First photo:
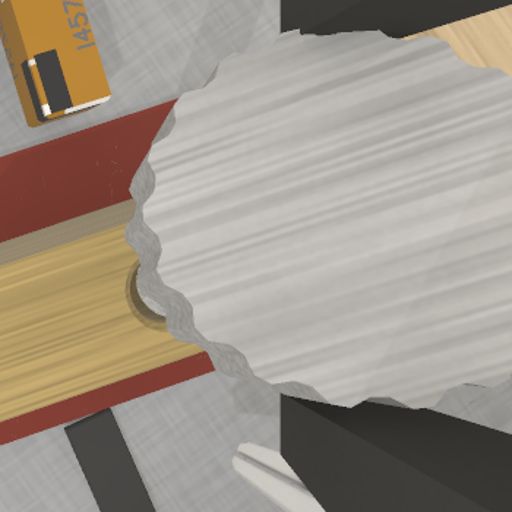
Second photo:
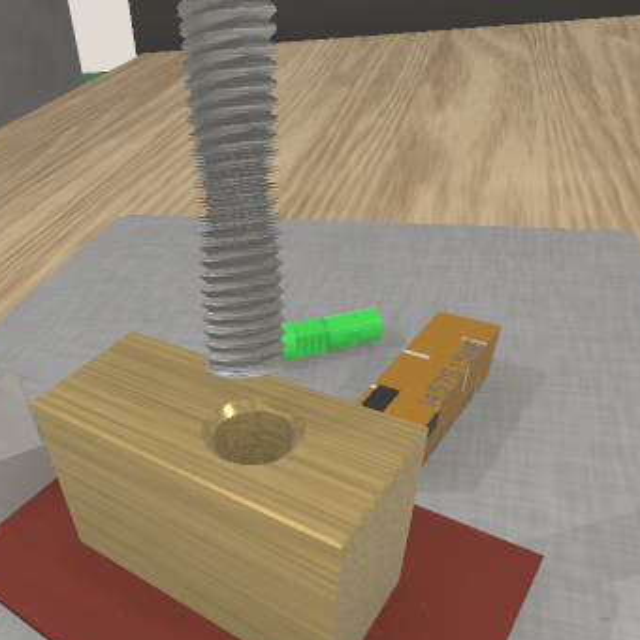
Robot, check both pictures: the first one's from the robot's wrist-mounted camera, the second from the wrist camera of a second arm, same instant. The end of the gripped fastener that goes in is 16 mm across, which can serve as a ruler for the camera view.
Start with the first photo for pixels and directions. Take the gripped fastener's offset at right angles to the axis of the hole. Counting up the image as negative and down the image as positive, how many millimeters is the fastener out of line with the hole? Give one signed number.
-1.5 mm
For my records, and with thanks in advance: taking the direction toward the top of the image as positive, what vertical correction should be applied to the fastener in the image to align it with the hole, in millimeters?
-1.5 mm
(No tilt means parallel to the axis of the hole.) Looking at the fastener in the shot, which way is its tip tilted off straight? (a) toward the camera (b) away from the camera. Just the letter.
b
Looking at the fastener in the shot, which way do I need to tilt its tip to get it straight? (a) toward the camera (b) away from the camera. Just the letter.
a
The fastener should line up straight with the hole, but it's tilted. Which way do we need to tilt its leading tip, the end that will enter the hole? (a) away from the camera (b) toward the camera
b
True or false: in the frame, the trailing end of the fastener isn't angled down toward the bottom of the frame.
True
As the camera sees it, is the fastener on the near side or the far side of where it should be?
the near side
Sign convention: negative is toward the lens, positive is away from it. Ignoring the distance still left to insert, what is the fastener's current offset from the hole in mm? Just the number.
-5.0
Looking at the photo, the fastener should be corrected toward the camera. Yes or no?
No
